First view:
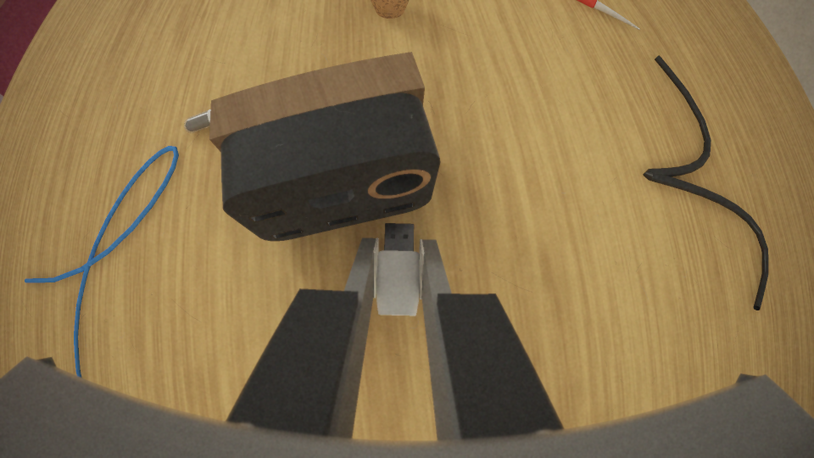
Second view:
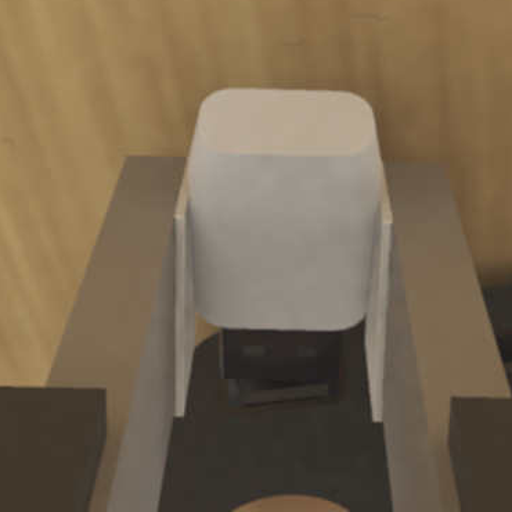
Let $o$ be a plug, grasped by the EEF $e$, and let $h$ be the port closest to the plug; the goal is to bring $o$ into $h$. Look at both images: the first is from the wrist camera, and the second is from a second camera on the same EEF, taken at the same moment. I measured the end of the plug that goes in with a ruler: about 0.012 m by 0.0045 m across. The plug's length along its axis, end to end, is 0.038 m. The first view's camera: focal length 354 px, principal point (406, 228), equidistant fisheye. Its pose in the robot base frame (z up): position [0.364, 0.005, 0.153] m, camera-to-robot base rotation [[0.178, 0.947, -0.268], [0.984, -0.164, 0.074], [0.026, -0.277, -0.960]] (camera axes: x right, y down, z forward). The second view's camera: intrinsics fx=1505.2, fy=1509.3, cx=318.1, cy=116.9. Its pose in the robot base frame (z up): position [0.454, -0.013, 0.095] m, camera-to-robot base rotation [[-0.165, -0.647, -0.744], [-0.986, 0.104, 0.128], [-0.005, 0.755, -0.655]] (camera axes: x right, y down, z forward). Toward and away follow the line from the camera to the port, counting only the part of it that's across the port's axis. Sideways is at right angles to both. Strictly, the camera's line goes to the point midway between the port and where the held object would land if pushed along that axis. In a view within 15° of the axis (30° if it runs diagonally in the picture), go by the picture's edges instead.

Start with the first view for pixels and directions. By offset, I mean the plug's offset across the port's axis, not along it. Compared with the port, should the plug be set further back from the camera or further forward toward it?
Further back

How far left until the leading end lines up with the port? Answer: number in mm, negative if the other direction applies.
-2

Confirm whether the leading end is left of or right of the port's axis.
Left

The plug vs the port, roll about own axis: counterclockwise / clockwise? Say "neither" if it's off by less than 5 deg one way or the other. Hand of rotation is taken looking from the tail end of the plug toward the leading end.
neither

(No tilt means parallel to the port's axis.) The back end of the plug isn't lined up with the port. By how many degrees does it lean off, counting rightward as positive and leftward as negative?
-15°

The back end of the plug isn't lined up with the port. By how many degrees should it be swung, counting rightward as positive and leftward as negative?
+15°
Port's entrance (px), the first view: (399, 207)
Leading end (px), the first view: (399, 224)
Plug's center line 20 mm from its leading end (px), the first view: (398, 272)
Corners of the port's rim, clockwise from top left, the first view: (384, 209), (413, 202), (412, 206), (385, 212)
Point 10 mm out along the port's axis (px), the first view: (404, 229)
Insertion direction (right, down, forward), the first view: [-0.24, -0.93, 0.26]
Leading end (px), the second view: (279, 362)
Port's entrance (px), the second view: (283, 383)
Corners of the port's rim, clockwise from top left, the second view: (228, 370), (338, 356), (338, 396), (226, 409)
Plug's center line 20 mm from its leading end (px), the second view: (282, 246)
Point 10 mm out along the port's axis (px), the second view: (259, 334)
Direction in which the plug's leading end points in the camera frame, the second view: [-0.03, 0.67, 0.75]
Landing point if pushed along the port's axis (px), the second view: (298, 402)
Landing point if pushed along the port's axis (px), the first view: (395, 206)

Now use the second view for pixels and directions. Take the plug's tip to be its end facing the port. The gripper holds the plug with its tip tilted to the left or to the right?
The tip is tilted to the left.

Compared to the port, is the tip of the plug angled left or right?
Left.
